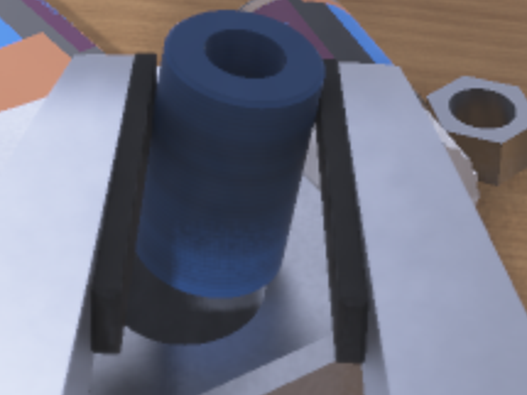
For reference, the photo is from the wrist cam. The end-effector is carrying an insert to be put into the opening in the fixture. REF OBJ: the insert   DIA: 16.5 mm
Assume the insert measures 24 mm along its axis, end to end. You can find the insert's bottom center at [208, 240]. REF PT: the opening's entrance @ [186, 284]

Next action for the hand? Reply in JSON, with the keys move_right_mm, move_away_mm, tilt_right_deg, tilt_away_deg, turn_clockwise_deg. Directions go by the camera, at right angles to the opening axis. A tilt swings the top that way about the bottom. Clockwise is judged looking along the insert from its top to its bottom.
{"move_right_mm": -2.4, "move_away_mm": -3.9, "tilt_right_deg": -9, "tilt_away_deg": 1, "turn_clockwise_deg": 0}
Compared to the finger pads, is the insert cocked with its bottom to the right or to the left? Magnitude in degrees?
left, 8°
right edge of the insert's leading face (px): [283, 248]
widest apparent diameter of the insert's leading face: 153 px
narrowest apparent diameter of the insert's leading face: 106 px
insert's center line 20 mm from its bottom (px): [238, 86]
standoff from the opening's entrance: 2.3 mm
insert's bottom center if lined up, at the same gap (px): [185, 266]
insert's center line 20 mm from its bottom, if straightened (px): [207, 83]
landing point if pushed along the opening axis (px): [208, 257]
